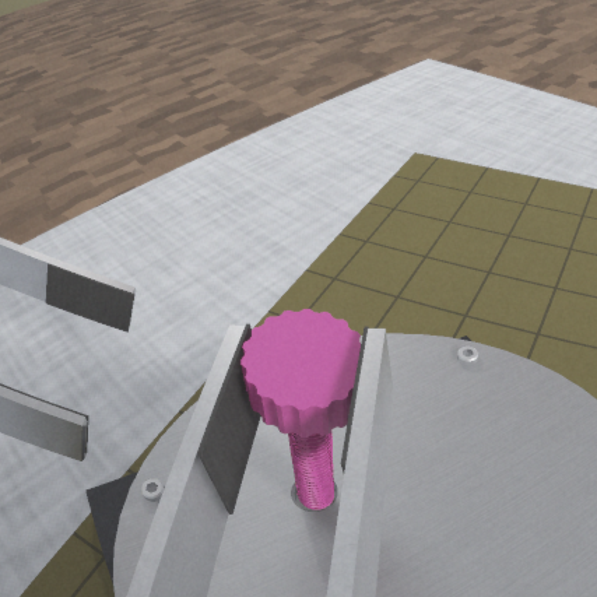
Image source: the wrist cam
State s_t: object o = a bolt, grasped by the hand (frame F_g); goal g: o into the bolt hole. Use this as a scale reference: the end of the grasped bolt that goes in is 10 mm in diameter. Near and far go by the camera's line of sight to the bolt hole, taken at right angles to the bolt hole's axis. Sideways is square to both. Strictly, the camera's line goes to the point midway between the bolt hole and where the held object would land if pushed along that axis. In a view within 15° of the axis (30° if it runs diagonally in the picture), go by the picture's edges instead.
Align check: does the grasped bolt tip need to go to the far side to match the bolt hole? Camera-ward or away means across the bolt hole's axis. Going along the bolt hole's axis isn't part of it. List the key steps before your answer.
Tip at (315, 493), bolt hole at (314, 492)
Gap along the axis ≈ 0.8 mm
Pushed straight in, it lands at (316, 495)
Its miss has a component of 3.9 px to the near side
Scale that way ≈ 3.14 px/mm
Offset = 3.9 / 3.14 = 1.2 mm
=> yes
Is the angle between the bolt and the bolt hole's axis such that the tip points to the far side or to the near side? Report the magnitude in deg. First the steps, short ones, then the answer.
If it were straight, the bolt would be seen about 32° from end-on
It's seen about 25° from end-on
Its top leans 32 - 25 = 7° to the near side, so its tip points to the far side
=> far side, 7 degrees
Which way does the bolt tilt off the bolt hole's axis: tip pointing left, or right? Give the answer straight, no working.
left
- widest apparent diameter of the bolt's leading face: 37 px
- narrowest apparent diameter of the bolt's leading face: 32 px
